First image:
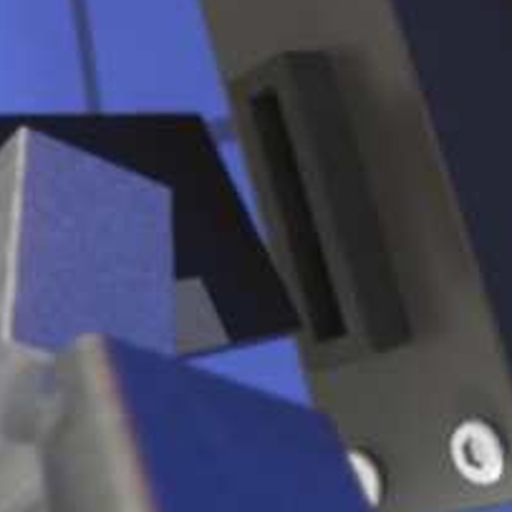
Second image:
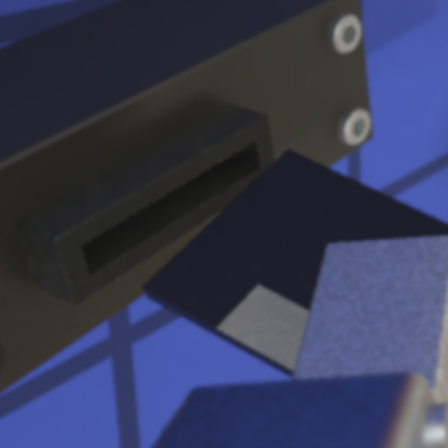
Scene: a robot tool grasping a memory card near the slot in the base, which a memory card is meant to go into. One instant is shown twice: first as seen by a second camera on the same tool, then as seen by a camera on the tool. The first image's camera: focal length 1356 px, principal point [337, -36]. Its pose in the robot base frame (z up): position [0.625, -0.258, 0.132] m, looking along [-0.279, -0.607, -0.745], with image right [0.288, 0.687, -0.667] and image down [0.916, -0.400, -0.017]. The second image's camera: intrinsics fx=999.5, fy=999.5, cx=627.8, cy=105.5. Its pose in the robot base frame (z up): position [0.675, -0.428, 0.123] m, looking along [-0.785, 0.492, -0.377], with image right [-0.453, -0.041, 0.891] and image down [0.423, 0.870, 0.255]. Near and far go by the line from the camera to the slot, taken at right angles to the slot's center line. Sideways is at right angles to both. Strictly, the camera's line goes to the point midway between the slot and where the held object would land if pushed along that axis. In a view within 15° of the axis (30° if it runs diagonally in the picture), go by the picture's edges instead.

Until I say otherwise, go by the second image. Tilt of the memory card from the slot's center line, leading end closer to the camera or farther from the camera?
Closer
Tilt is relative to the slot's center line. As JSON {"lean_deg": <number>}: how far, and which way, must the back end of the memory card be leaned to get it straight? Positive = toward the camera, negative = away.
{"lean_deg": 6}
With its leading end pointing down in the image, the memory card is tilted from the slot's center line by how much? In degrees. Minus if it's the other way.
-4
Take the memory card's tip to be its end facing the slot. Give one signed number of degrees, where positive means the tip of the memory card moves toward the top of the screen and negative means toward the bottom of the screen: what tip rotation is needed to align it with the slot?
-4
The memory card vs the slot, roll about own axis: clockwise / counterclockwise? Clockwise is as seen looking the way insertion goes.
Counterclockwise
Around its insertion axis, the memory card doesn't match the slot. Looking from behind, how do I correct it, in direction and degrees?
Clockwise by 14°
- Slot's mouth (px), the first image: [294, 211]
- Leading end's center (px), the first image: [244, 221]
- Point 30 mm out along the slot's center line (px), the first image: [51, 253]
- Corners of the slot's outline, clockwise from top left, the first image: [246, 97], [272, 83], [345, 333], [316, 343]
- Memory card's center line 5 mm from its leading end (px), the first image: [211, 224]
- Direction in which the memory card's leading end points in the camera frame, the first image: [0.58, 0.08, 0.81]
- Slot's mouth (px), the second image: [180, 203]
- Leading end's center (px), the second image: [220, 218]
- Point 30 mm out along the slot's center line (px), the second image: [376, 282]
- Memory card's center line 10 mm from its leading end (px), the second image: [286, 251]
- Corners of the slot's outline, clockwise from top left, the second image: [82, 246], [257, 140], [262, 167], [91, 276]
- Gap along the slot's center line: 6.8 mm
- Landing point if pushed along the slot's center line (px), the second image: [179, 201]
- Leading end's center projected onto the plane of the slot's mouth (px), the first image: [292, 212]
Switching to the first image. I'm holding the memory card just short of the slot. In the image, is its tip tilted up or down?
Down
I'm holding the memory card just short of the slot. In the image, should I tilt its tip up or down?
Up
